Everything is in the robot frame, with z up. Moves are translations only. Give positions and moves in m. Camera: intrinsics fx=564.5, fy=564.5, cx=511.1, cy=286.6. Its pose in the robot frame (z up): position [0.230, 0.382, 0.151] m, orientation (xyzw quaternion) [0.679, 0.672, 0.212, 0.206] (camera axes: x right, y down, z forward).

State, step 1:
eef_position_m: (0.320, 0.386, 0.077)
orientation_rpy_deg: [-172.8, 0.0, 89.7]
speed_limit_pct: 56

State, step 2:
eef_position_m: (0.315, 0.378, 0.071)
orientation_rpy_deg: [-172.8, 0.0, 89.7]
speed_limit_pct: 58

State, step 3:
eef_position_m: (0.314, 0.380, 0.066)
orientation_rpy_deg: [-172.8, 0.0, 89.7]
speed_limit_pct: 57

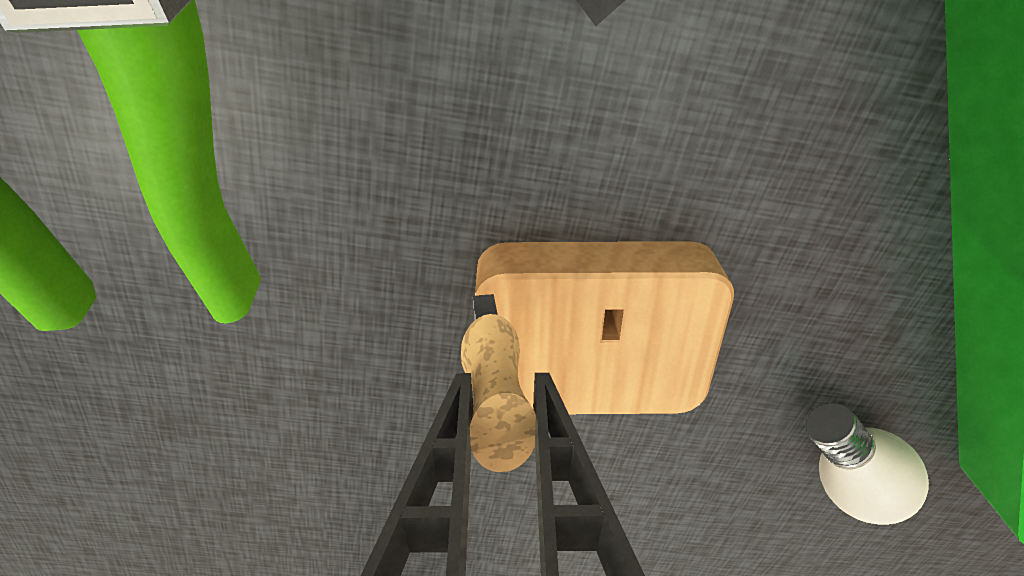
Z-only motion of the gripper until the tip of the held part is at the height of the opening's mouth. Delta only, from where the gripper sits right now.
(0.000, 0.000, -0.017)
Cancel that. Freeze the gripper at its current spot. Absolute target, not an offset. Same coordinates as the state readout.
(0.314, 0.380, 0.066)
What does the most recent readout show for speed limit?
57%
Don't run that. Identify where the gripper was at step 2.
(0.315, 0.378, 0.071)
